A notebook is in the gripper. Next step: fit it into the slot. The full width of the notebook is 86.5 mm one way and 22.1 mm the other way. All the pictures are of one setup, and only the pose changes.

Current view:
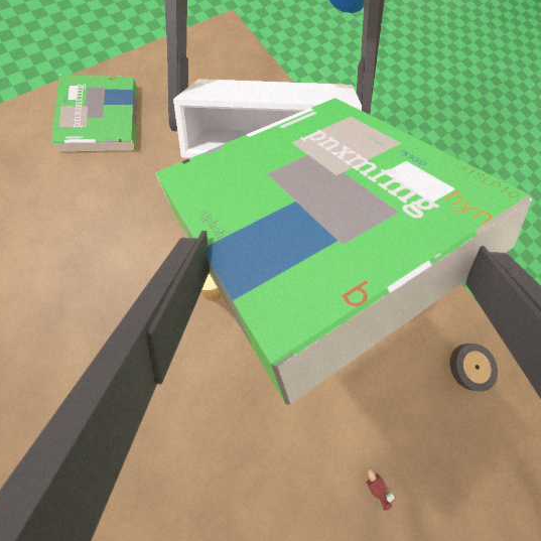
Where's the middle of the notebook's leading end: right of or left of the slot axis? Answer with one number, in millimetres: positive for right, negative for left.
-2
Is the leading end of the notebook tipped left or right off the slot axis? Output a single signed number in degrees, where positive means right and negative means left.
-33.5
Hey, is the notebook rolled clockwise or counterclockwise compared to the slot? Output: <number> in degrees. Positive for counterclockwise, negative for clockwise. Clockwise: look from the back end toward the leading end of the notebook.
12.2
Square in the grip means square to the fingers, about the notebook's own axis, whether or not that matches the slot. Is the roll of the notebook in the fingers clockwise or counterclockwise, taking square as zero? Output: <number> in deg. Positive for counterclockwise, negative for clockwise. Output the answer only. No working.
10.8
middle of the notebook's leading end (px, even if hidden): [257, 152]

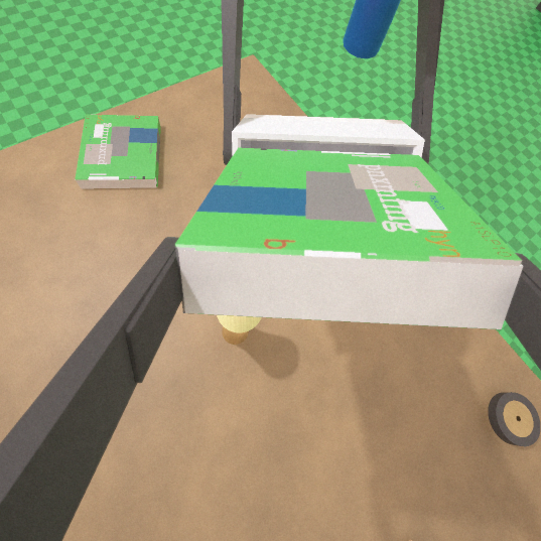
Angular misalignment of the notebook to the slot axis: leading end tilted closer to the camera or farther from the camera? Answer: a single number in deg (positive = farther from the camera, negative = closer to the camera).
0.0
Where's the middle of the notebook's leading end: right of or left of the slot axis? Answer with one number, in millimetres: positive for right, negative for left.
0
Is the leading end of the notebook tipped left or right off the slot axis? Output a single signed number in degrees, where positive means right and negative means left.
0.0
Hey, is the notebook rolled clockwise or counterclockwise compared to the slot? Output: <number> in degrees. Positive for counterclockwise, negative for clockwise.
0.0
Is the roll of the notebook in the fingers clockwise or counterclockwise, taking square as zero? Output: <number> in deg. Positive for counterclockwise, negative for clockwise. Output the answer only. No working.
0.0
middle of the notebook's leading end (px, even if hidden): [326, 172]

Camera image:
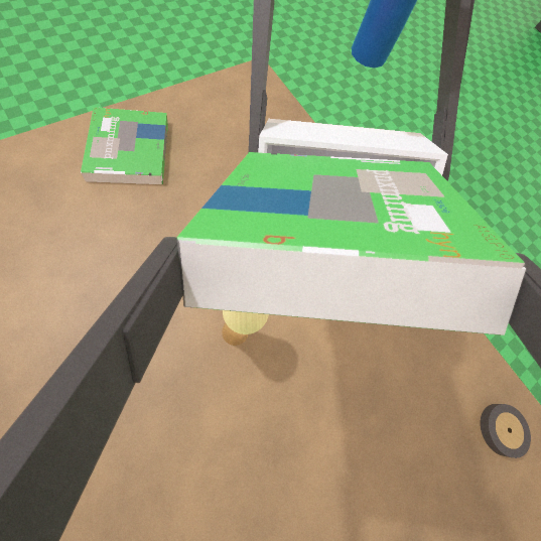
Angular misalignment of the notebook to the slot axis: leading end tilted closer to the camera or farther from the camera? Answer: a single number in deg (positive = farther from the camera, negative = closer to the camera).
2.5
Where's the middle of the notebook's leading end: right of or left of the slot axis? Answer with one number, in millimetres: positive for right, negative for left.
-7
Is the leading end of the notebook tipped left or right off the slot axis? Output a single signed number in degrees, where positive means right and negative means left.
2.7
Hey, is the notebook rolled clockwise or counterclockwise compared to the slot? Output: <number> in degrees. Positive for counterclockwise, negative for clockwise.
3.3
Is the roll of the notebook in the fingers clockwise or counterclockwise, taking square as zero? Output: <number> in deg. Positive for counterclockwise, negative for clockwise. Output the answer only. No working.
0.0
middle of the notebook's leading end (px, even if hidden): [335, 178]

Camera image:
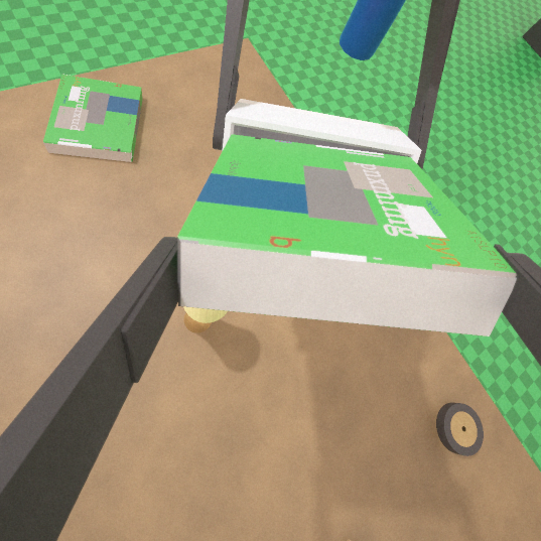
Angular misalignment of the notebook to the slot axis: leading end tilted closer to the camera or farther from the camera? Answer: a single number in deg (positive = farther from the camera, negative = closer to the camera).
-1.4
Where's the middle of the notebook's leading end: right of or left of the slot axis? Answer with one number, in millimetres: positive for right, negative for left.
0
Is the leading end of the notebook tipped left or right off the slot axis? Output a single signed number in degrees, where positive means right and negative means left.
-1.3
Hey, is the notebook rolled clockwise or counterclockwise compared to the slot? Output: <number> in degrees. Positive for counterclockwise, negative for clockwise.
2.3
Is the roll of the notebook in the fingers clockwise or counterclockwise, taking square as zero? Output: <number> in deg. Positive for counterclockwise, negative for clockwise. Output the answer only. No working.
-5.9
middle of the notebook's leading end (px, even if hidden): [318, 167]

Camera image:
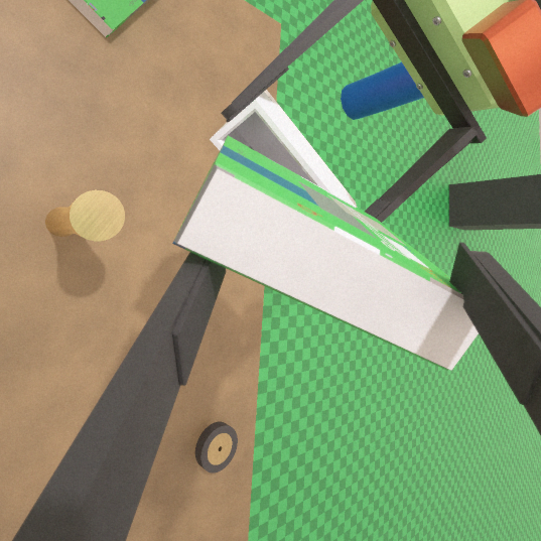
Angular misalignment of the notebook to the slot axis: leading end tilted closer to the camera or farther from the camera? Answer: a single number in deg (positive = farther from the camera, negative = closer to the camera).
10.1
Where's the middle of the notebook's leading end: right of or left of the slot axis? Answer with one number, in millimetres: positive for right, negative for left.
2
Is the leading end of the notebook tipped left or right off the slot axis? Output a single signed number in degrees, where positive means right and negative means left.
-9.0
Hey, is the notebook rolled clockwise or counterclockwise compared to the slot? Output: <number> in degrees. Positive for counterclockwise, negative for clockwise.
20.6
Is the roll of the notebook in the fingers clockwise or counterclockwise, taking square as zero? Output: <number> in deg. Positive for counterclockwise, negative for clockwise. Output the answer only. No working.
-27.9
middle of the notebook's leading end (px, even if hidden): [294, 197]
